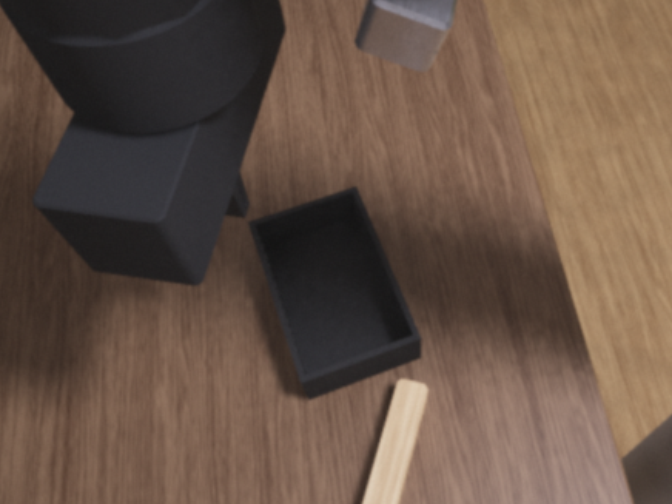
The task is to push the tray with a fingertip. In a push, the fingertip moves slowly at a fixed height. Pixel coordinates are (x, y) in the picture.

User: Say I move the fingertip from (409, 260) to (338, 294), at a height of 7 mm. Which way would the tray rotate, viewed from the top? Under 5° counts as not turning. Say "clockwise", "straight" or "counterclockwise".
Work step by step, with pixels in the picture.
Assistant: In the picture, it goes mostly left.
The center of mass is at (334, 292). Projected to the push's height, it's at (335, 296).
The push's line passes through the center of mass.
Pushing left, through the center of mass, slides it with almost no turn.
Answer: straight
